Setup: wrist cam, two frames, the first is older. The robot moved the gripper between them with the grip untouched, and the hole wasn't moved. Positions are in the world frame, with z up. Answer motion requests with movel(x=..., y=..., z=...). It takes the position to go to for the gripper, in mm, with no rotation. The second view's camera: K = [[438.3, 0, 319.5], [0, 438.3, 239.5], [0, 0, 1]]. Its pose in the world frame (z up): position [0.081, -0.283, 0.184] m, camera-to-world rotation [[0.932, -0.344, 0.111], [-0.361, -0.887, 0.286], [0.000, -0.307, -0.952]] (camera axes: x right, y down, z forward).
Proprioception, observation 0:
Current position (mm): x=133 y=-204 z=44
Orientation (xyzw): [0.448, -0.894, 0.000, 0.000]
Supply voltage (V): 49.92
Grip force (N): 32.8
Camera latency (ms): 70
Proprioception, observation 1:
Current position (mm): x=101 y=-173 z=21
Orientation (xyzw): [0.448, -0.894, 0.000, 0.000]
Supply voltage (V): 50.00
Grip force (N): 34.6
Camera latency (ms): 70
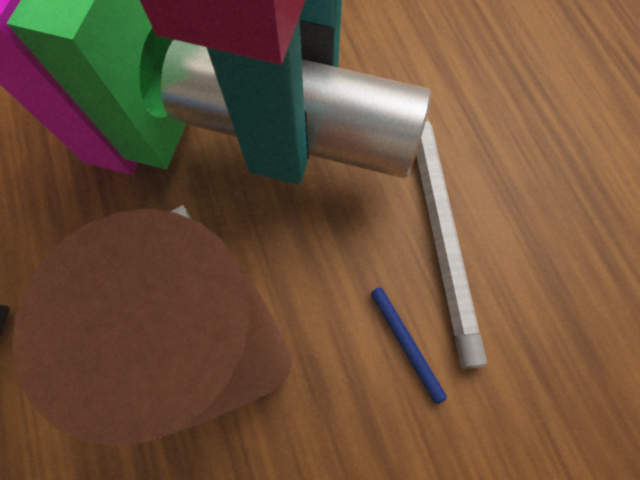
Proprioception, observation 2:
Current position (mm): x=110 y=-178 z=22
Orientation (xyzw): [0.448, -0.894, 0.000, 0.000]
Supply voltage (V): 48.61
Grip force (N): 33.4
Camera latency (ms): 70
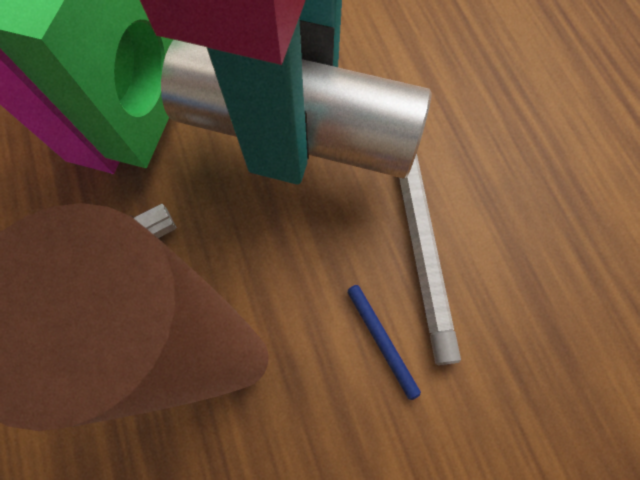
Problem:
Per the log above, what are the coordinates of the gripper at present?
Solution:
x=110 y=-178 z=22
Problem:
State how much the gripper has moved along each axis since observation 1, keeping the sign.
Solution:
x=9 y=-5 z=1
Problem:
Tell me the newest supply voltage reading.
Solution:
48.61 V
